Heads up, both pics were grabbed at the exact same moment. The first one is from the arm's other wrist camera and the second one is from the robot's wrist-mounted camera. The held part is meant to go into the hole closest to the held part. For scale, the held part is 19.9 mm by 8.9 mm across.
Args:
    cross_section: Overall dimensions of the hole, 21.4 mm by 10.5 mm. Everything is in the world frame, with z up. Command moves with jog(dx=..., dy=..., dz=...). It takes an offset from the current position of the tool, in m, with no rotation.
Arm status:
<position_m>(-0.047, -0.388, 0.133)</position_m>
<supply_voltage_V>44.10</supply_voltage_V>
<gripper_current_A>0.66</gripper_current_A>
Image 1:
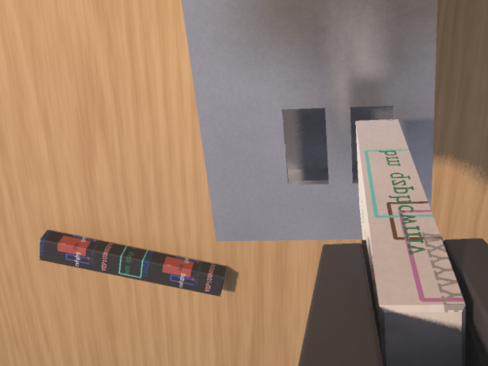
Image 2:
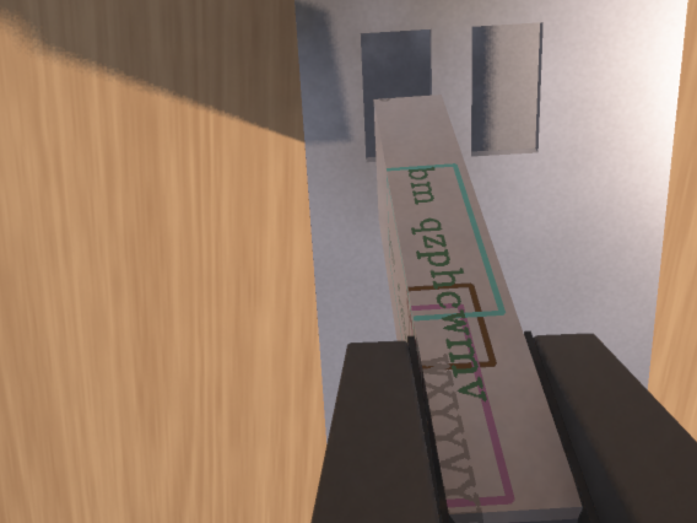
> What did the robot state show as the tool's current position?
(-0.047, -0.388, 0.133)
